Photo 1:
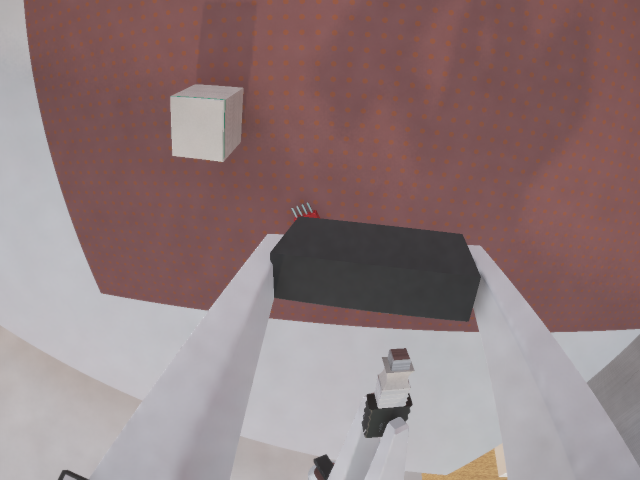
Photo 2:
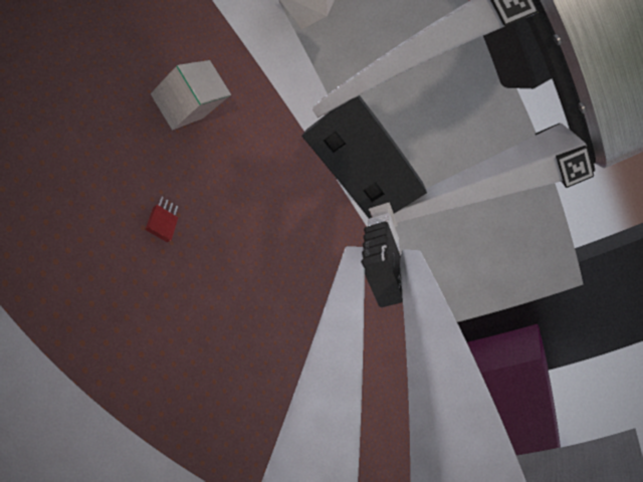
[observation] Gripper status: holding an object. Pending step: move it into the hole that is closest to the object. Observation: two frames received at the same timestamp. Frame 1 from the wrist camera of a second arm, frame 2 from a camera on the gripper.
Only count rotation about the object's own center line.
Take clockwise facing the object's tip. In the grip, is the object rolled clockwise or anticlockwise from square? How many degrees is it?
Clockwise, 24°

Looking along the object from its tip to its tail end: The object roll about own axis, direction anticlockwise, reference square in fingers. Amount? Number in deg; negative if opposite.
-24

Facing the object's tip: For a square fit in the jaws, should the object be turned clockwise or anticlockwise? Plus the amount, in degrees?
Anticlockwise, 24°

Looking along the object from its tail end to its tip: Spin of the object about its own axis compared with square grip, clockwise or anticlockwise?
Anticlockwise
